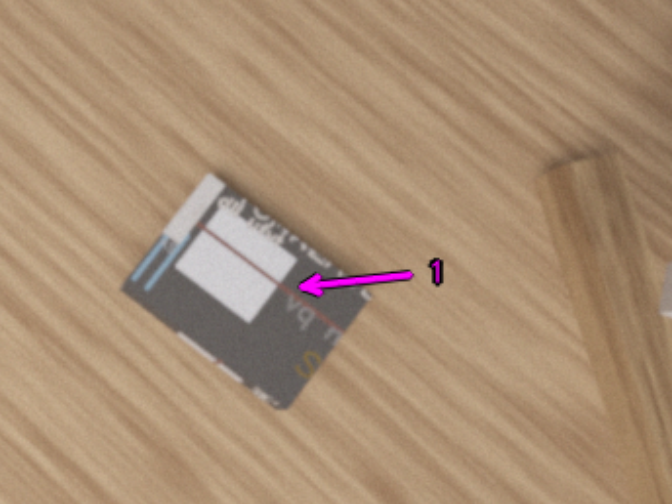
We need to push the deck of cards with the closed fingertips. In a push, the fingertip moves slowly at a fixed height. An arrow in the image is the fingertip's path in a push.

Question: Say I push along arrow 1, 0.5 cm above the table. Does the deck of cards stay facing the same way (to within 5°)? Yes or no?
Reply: No
